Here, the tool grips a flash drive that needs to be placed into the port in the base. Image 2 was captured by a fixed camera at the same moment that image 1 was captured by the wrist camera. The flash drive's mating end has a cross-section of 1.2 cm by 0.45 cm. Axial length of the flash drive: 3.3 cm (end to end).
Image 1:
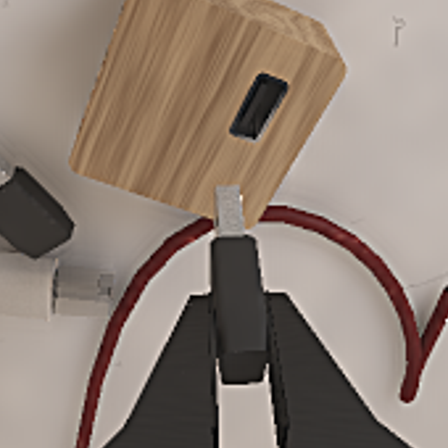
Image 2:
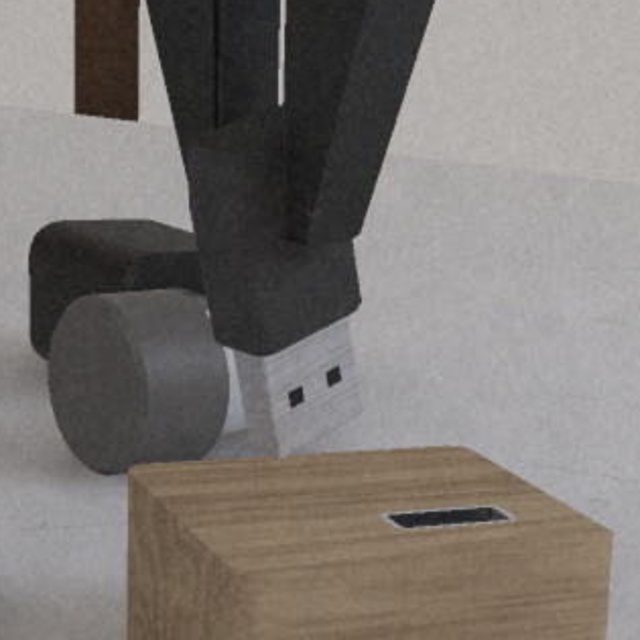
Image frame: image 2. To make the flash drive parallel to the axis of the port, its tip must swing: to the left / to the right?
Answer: left
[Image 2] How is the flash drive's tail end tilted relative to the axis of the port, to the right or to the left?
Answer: left
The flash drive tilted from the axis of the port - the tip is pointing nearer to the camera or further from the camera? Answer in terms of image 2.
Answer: further
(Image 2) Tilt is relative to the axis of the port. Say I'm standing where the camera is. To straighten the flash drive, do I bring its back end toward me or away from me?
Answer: Away
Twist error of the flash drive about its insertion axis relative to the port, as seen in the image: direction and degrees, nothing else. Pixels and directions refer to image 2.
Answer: counterclockwise 24.2°
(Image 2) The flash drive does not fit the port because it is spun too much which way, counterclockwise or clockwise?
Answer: counterclockwise
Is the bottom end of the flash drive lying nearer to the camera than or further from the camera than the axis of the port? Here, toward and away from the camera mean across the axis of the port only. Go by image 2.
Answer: nearer
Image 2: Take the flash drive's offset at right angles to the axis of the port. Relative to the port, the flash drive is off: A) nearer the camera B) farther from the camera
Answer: A
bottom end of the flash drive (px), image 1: [226, 204]
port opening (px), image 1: [258, 109]
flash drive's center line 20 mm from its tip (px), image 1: [236, 297]
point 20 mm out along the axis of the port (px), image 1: [269, 163]
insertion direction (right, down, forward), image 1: [-0.03, -0.55, 0.83]
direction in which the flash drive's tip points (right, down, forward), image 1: [-0.07, -0.76, 0.64]
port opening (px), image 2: [448, 517]
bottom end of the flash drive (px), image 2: [307, 431]
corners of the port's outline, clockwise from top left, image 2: [385, 515], [492, 507], [511, 519], [403, 528]
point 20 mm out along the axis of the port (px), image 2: [457, 335]
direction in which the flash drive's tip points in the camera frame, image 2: [0.07, 0.88, 0.46]
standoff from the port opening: 10.4 mm
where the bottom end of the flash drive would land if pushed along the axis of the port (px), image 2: [305, 529]
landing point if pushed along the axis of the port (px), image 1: [223, 175]
